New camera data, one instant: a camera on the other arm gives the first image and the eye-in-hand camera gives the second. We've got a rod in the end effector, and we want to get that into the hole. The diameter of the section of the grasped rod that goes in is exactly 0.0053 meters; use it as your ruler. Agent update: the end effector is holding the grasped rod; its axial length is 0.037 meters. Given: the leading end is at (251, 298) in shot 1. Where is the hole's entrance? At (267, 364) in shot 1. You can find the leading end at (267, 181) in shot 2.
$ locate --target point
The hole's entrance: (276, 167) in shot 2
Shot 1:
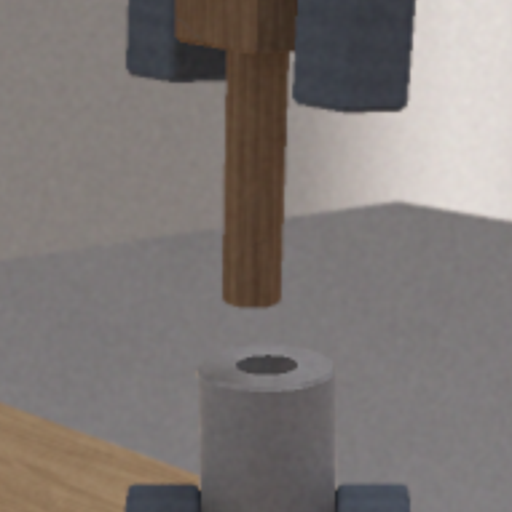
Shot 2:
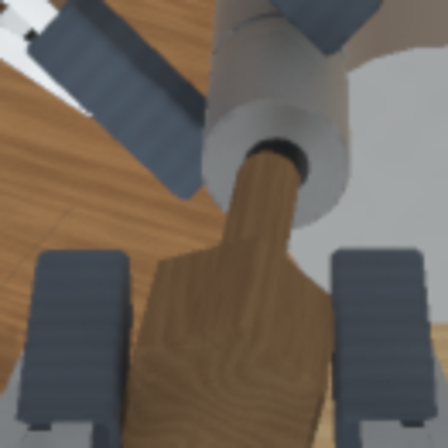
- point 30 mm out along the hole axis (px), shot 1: (264, 37)
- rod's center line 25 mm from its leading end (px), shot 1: (258, 19)
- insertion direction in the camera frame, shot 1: [0.00, 0.92, 0.39]
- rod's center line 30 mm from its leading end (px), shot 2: (229, 366)
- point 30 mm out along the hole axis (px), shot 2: (271, 349)
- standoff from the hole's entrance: 7.1 mm
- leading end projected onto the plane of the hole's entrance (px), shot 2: (269, 143)
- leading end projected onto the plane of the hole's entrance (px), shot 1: (252, 371)
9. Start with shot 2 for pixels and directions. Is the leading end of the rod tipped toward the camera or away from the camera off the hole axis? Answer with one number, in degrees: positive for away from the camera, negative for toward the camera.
0.8
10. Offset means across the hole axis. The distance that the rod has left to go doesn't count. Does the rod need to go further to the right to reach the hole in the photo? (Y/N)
Y
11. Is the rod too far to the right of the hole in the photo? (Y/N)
N
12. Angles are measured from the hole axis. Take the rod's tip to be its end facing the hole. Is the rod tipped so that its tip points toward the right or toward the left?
Its tip points toward the right.
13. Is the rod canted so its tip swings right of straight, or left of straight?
Right
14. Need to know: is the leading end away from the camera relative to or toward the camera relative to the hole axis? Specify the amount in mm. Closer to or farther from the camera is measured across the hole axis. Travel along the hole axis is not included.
toward, 2.3 mm
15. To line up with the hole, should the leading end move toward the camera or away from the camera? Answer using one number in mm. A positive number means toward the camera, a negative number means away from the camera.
-2.3
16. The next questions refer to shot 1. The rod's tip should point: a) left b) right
b
